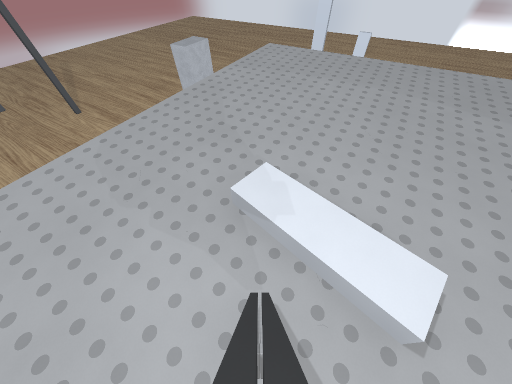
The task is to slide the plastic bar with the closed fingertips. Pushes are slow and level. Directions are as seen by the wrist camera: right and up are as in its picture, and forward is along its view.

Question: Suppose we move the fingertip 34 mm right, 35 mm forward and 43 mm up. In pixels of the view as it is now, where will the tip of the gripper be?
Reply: (306, 211)

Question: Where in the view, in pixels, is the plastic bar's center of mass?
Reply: (317, 231)

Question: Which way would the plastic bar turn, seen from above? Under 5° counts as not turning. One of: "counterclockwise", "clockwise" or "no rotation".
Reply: clockwise
